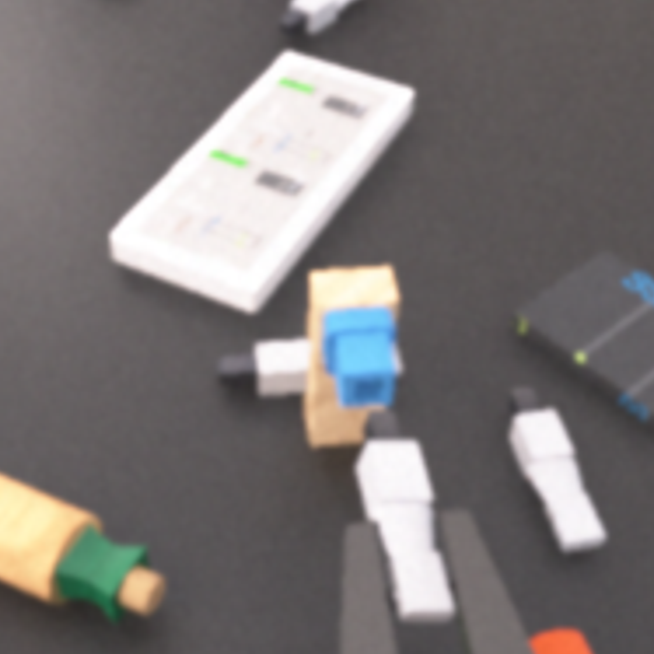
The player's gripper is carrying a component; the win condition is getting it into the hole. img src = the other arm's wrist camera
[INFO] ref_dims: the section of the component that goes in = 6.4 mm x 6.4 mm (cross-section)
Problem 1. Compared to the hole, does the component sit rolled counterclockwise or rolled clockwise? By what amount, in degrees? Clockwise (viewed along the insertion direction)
Unclear from this view: probably between 55 degrees clockwise and 6 degrees clockwise. I'd look again from closer, or from another side.
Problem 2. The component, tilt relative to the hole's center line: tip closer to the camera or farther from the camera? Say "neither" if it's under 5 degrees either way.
neither
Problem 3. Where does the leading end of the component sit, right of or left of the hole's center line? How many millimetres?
right, 0.6 mm
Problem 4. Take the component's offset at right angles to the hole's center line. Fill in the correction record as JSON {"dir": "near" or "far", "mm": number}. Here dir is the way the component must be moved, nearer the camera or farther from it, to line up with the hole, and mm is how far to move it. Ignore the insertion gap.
{"dir": "far", "mm": 3.3}
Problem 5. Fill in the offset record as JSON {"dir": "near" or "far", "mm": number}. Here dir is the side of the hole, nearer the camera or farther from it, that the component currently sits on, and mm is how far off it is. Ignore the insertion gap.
{"dir": "near", "mm": 3.3}
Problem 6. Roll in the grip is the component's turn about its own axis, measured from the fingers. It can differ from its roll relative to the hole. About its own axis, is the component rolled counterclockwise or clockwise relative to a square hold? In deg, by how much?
Can't tell exactly from this view: probably between 45 degrees clockwise and 4 degrees counterclockwise. I'd look again from closer, or from another side.
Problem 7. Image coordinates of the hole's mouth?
[368, 390]
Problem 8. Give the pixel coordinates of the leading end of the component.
[376, 415]
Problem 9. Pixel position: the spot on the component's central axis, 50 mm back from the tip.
[423, 597]
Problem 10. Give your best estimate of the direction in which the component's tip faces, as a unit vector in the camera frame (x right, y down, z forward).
[-0.16, -0.78, 0.60]
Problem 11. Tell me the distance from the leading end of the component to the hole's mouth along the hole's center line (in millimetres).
11.1 mm
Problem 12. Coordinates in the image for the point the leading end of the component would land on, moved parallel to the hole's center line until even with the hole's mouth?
[368, 381]
